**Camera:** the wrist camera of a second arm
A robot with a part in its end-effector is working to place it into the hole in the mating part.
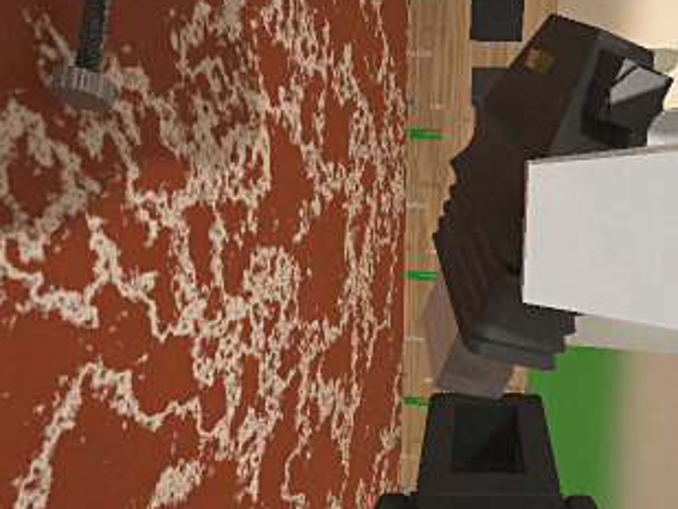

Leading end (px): (456, 358)
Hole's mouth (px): (486, 435)
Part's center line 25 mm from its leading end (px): (501, 253)
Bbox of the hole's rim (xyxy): [449, 404, 526, 473]
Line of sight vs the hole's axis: 56 degrees
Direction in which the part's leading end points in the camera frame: [-0.34, 0.81, 0.47]
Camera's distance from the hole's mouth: 12.8 cm
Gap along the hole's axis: 19.3 mm
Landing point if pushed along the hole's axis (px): (457, 436)
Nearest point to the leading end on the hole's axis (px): (487, 357)
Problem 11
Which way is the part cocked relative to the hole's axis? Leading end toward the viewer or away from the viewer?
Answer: Away
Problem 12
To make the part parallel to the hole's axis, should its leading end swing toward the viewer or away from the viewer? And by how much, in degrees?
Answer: 7 degrees toward
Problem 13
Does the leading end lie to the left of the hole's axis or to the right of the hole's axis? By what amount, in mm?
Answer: 6.5 mm left
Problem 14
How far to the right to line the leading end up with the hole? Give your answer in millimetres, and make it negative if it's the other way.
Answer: +6.5
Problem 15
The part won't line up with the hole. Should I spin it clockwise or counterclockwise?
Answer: Spin it 13° clockwise.
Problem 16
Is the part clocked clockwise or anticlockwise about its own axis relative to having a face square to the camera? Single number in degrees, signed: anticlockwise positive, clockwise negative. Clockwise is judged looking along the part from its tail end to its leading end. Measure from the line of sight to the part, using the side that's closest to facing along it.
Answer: +22
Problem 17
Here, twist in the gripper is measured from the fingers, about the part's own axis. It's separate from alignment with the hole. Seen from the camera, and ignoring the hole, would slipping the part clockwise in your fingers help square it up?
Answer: Yes
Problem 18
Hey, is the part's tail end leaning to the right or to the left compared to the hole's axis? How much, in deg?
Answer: 20 degrees right
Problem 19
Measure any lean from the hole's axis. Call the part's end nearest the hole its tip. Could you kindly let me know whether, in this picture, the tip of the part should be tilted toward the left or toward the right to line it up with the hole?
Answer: The tip should be tilted toward the right.
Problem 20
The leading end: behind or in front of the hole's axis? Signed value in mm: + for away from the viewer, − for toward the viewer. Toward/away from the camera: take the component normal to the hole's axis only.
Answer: -0.3
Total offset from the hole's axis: 6.6 mm
